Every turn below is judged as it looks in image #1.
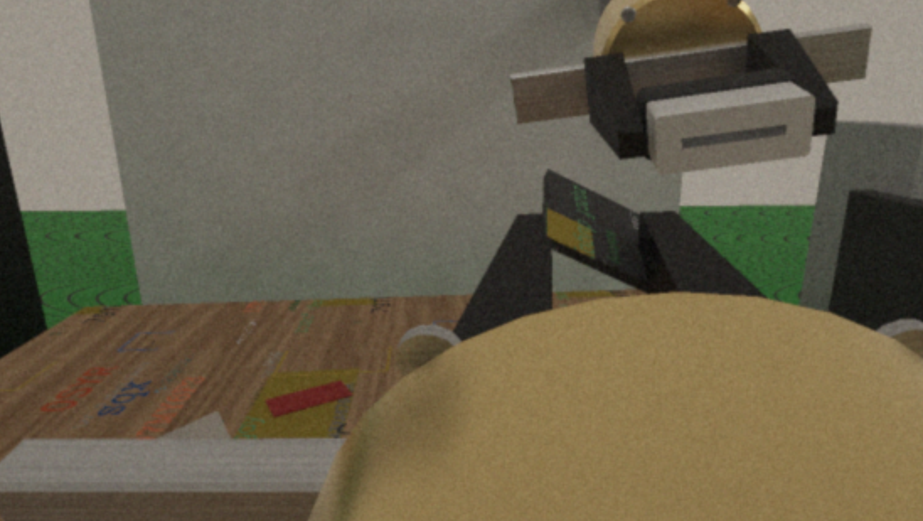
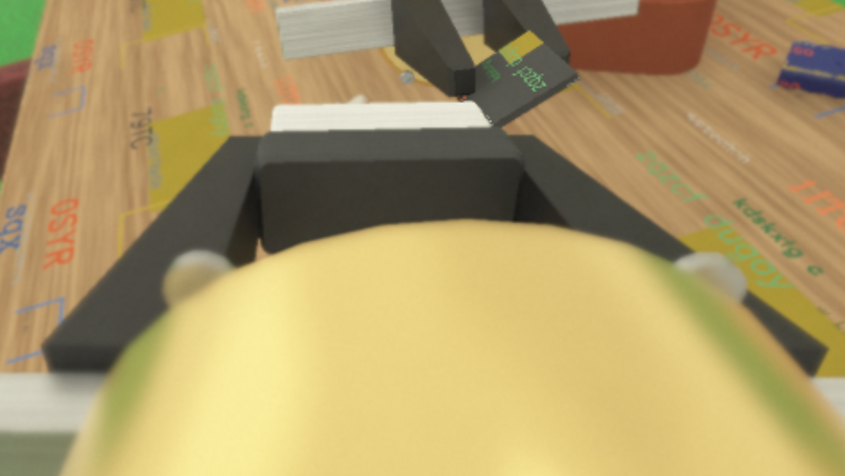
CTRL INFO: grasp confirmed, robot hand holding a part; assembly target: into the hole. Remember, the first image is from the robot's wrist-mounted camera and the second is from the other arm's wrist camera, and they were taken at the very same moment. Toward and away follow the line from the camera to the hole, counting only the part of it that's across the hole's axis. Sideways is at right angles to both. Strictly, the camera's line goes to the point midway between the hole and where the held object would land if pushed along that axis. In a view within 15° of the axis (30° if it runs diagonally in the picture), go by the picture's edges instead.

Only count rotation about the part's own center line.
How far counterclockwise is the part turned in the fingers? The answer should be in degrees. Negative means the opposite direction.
-29
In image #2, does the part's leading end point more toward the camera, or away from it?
Toward
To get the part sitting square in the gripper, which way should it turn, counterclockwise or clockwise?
Counterclockwise
